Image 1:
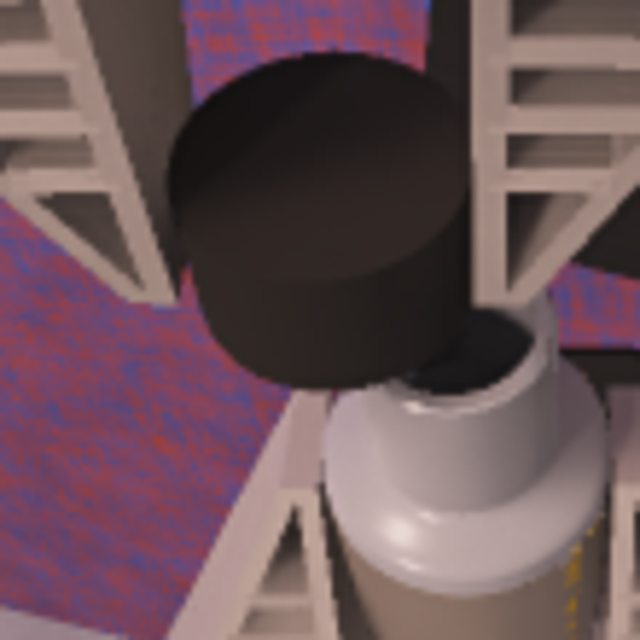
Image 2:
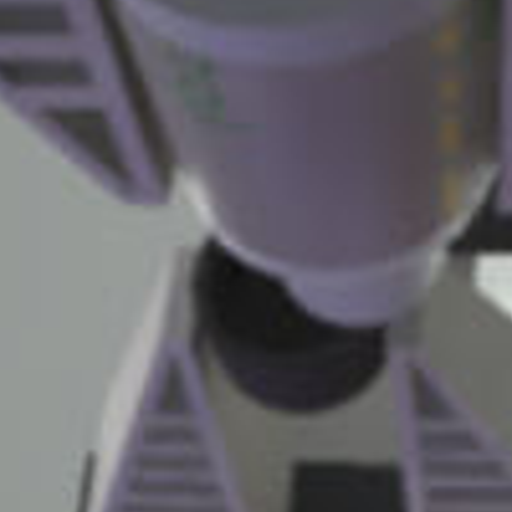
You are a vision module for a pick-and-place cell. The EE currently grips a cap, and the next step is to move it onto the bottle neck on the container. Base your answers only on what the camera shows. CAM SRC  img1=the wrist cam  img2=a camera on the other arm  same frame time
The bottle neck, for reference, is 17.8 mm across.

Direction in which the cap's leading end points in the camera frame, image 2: [0.01, -0.50, -0.86]
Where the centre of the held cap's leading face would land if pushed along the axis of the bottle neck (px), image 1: (347, 320)

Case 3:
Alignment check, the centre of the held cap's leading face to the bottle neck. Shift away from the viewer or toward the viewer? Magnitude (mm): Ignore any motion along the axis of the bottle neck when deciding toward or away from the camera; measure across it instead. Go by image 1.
1.8 mm toward

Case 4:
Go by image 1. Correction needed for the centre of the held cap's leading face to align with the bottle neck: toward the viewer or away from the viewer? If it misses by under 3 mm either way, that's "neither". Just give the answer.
neither

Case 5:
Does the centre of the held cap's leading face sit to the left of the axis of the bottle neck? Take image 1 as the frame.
Yes

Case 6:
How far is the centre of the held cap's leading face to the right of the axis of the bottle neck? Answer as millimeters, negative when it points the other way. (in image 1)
-8.7
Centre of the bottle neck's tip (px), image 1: (452, 321)
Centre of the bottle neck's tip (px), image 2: (360, 250)
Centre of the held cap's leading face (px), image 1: (338, 275)
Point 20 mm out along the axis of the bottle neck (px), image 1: (436, 170)
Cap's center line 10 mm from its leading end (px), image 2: (300, 313)
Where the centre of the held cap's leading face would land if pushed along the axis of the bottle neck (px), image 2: (279, 250)
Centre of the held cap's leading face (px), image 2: (287, 276)
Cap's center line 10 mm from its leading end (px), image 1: (325, 195)
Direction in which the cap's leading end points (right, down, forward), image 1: [-0.01, 0.56, 0.83]
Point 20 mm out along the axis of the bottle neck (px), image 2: (374, 321)
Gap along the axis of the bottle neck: 6.6 mm
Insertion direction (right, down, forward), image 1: [0.01, 0.53, 0.85]
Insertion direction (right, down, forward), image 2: [0.03, -0.47, -0.88]
